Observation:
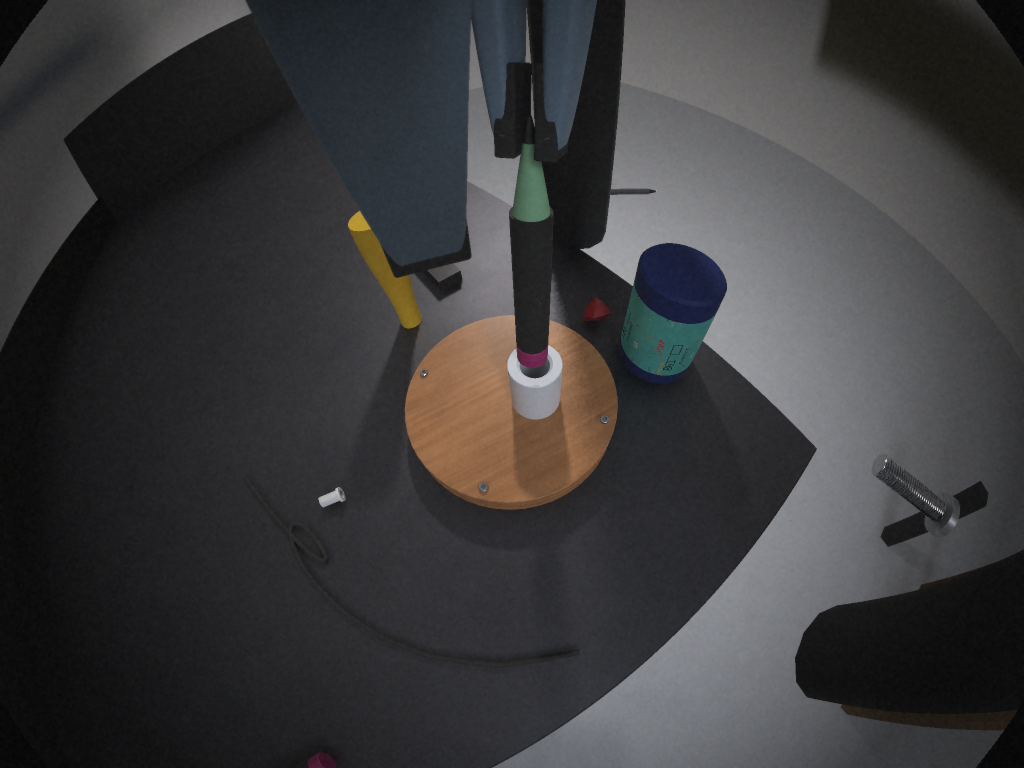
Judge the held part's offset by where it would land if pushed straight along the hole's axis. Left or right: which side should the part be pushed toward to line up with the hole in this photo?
right
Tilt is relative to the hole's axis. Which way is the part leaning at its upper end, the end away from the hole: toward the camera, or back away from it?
Back away from it
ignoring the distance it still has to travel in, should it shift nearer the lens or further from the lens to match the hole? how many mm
further from the lens, 4.5 mm
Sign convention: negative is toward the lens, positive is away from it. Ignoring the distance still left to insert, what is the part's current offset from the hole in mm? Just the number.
-4.5
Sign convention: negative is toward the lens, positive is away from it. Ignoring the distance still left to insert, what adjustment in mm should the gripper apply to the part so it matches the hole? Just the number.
4.5
